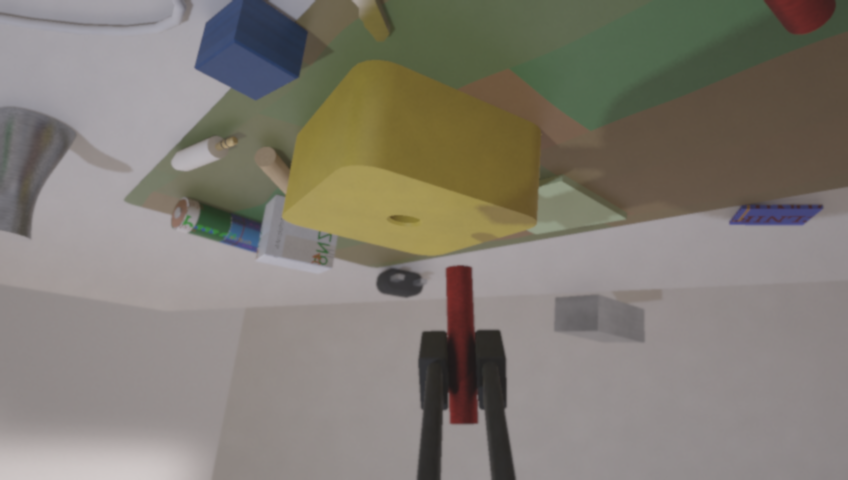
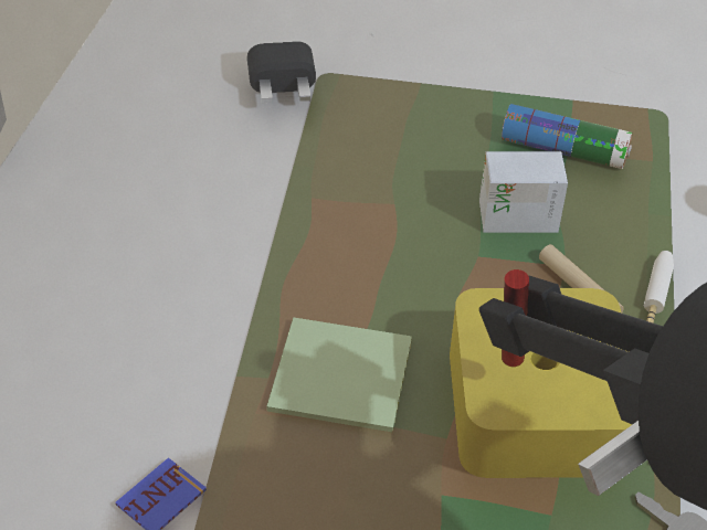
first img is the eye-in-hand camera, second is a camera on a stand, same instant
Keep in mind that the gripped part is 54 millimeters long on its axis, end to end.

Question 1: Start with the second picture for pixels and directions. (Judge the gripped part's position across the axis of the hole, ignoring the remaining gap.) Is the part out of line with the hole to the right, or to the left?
left
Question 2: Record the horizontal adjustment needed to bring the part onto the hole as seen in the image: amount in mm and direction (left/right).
13.6 mm right
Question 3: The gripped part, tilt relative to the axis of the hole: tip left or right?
right
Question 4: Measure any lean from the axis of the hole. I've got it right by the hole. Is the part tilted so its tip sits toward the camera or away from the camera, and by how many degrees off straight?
Tip away from the camera, 5.4°
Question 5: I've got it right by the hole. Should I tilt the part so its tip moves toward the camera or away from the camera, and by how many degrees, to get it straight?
Tip toward the camera, 5.4°
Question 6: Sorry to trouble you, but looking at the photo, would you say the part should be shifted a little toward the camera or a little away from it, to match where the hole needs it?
away
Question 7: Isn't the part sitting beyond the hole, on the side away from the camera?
No
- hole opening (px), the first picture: x=404, y=221
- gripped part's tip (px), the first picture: x=458, y=268
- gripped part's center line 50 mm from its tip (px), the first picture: x=463, y=410
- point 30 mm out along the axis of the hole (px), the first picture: x=395, y=297
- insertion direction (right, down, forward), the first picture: [0.10, -0.96, 0.27]
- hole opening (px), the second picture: x=544, y=358
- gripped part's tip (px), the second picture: x=512, y=357
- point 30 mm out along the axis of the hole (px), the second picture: x=553, y=313
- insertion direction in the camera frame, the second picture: [-0.02, 0.69, 0.72]
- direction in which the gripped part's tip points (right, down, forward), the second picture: [0.07, 0.63, 0.77]
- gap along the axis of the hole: 17.1 mm
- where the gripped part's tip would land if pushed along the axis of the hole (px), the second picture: x=508, y=382
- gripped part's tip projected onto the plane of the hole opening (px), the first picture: x=462, y=224
